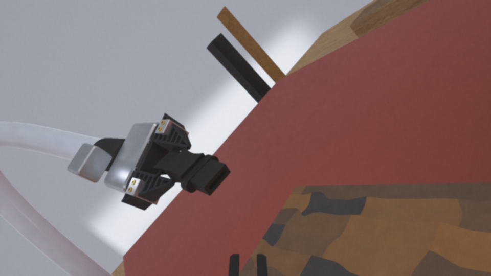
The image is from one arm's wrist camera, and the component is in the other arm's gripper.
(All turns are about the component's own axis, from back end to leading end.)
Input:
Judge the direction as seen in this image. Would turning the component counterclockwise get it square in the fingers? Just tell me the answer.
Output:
Yes
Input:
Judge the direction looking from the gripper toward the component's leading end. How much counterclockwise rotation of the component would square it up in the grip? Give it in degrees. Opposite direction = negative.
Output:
-20
